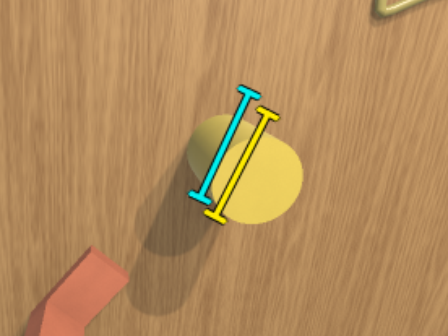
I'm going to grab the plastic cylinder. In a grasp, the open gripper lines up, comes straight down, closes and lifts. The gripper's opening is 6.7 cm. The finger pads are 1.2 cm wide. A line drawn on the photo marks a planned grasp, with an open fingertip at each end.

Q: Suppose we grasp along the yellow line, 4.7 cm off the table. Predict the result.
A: It's held firmly, and lifts cleanly.
